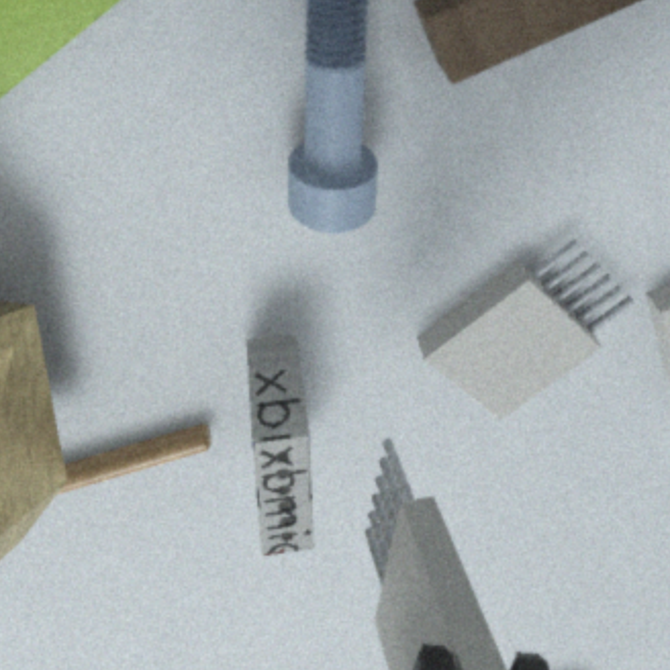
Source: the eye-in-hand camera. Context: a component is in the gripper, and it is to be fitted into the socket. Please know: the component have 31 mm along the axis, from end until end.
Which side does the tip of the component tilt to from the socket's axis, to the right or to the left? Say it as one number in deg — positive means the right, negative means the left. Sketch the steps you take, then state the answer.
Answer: Tip at [377, 487]
10 mm back along its center line: [405, 566]
If it were straight, that would be at [395, 568]
The difference has a component of 9.9 px to the right
At about 7.84 px/mm, that's 9.9 / 7.84 = 1.3 mm
Its tail end leans asin(1.3 / 10) = 7° that way, so its tip points to the left
=> -7
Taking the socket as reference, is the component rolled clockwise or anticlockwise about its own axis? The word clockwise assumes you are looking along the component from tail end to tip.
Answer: clockwise
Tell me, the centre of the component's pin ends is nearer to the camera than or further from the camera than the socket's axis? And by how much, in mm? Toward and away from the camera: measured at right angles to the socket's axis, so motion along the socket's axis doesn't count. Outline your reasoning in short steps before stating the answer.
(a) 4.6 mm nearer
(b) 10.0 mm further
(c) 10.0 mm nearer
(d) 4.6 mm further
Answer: Tip at [377, 487], socket at [284, 498]
Gap along the axis ≈ 3.9 mm
Pushed straight in, it lands at [371, 459]
Its miss has a component of 21.1 px nearer to the camera
Scale that way ≈ 4.56 px/mm
Offset = 21.1 / 4.56 = 4.6 mm
=> a
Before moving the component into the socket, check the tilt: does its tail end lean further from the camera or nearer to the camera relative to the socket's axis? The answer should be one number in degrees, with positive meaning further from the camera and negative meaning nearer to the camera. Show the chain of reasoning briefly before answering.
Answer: Tip at [377, 487]
10 mm back along its center line: [405, 566]
If it were straight, that would be at [395, 568]
The difference has a component of 0.0 px further from the camera
At about 4.86 px/mm, that's 0.0 / 4.86 = 0.0 mm
Its tail end leans asin(0.0 / 10) = 0° that way
=> 0
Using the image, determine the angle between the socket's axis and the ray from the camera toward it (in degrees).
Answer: 58°
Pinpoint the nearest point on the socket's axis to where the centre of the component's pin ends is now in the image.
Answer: [287, 527]
